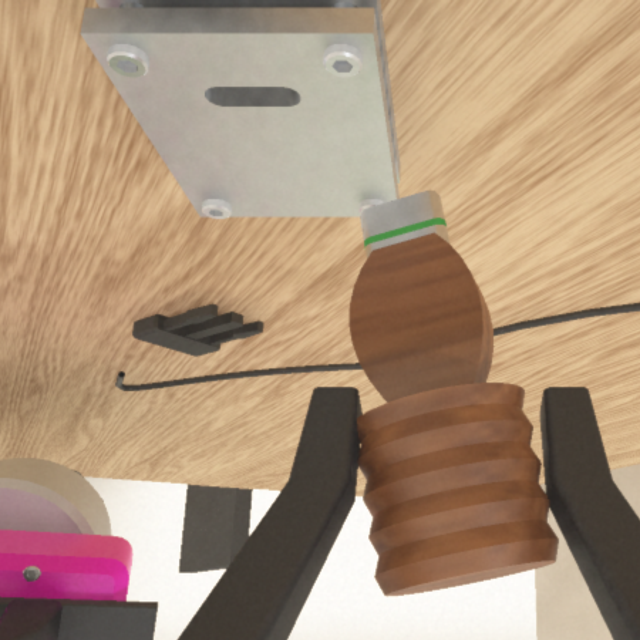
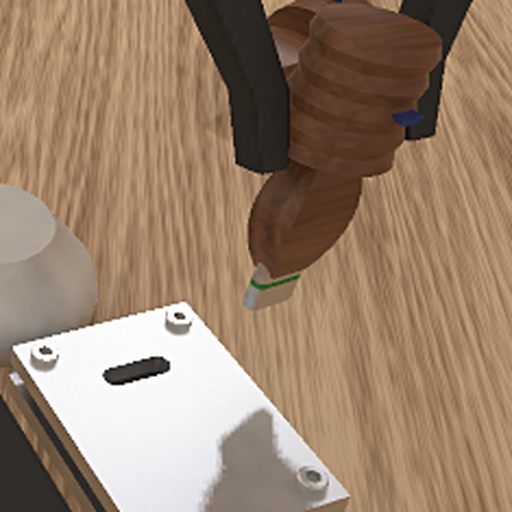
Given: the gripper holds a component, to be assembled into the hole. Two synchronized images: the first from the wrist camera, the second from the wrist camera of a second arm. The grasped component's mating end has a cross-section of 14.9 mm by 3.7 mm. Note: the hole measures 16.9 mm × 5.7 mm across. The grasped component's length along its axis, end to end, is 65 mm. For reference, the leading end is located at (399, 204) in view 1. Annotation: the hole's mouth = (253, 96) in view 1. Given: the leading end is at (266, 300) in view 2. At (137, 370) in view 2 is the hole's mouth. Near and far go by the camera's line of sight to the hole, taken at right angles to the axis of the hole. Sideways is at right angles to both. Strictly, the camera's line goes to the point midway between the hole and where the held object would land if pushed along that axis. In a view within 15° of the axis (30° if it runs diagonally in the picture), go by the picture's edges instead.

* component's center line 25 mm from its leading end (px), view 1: (423, 332)
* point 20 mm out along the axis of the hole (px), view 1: (244, 197)
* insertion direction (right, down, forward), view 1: [0.00, -0.95, 0.30]
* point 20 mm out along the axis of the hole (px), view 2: (150, 303)
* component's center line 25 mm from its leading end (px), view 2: (306, 204)
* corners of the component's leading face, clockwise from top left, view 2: (239, 302), (279, 289), (292, 298), (251, 312)
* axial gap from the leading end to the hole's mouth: 18 mm
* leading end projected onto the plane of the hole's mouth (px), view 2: (249, 360)
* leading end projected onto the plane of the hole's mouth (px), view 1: (401, 116)
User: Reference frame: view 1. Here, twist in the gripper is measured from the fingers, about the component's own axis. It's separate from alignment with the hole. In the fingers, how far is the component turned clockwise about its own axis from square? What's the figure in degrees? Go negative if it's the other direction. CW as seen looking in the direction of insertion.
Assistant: -13.3
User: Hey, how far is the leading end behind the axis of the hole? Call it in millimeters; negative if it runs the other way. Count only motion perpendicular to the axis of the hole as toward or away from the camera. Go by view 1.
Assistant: +1
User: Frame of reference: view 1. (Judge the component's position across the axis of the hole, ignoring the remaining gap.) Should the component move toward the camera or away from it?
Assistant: toward
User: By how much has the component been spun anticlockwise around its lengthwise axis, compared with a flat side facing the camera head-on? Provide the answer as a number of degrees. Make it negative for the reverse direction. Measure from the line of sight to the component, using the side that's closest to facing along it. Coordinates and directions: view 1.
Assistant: +11.4
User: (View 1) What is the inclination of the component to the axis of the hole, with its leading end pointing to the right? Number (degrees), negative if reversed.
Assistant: -10.0
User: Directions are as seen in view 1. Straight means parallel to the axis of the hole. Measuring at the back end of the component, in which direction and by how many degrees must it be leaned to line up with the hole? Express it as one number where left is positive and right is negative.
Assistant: +10.0°
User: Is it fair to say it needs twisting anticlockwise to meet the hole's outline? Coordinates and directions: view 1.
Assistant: No
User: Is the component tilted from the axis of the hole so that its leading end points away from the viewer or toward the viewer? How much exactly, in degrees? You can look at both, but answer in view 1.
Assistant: 4.5 degrees away
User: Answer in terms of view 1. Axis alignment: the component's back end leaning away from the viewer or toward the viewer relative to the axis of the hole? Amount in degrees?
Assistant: 4.5 degrees toward
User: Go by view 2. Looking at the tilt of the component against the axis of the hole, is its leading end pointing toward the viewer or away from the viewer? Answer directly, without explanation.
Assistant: toward
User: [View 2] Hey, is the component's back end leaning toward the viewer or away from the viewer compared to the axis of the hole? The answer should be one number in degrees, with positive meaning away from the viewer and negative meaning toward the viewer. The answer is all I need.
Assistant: +9.0
